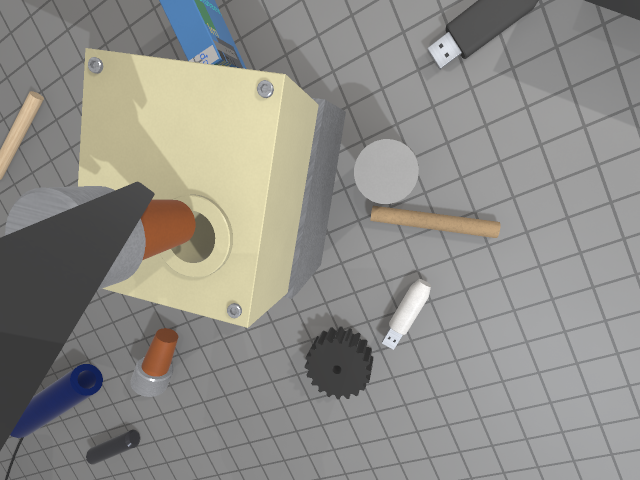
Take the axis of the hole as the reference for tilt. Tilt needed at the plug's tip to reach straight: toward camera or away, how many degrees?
Away, 2.4°

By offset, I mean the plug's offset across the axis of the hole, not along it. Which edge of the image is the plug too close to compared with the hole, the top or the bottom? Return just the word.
top

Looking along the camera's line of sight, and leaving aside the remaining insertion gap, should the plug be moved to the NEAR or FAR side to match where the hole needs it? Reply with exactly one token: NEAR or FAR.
NEAR

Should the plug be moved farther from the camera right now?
No

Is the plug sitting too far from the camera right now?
Yes
